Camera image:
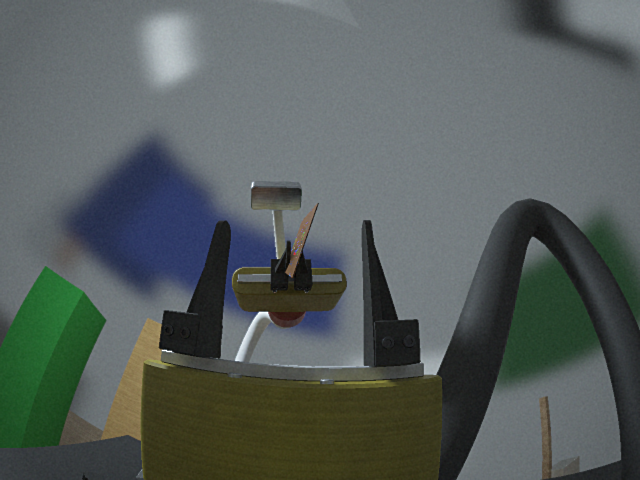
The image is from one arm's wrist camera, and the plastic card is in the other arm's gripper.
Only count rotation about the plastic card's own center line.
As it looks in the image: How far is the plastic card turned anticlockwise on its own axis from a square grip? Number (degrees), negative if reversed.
-19
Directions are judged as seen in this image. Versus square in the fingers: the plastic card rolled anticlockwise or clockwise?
clockwise
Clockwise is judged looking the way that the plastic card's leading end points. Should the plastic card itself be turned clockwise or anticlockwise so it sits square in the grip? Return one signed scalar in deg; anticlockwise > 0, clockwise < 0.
-19
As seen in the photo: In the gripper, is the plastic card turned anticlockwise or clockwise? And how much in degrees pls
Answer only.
19 degrees clockwise
